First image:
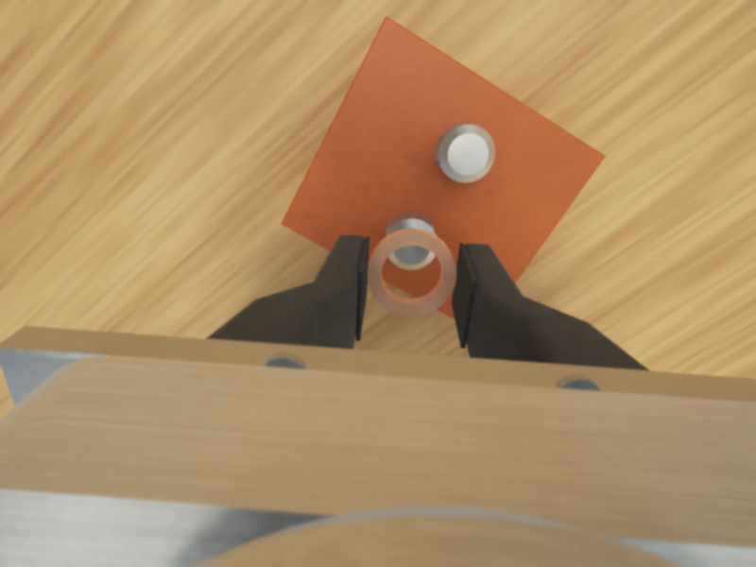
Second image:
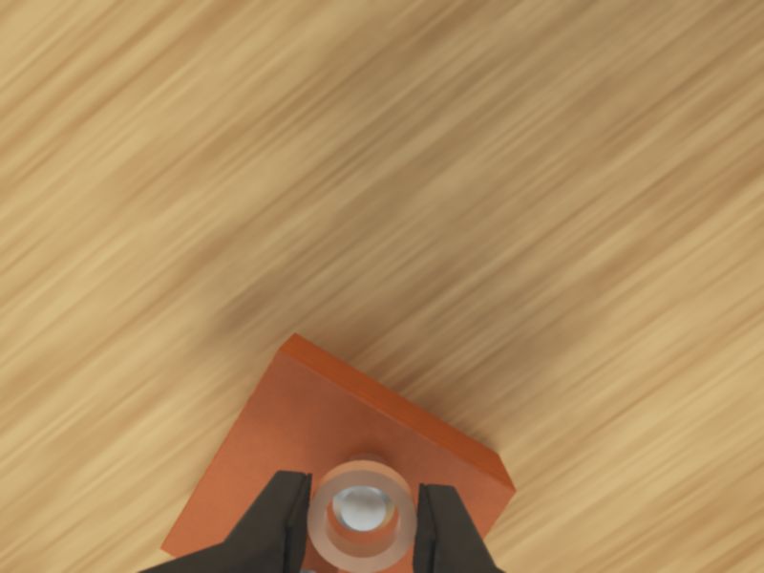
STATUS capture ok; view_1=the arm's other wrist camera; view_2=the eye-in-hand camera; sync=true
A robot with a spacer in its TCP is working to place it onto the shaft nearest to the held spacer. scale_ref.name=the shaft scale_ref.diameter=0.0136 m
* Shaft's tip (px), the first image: (411, 246)
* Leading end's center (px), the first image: (411, 270)
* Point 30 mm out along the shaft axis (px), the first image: (417, 284)
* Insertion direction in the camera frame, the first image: [0.03, -0.32, 0.95]
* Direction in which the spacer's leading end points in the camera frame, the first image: [0.03, -0.32, 0.95]
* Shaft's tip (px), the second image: (363, 509)
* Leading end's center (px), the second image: (363, 509)
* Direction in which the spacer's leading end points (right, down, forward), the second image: [0.02, -0.11, 0.99]
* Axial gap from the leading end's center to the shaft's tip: 7 mm
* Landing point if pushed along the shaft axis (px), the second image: (365, 491)
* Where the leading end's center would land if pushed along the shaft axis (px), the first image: (410, 262)
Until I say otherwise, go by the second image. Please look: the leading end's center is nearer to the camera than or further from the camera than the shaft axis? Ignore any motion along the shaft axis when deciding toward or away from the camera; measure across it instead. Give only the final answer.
Nearer
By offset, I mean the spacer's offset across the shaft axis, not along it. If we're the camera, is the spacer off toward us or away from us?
toward us
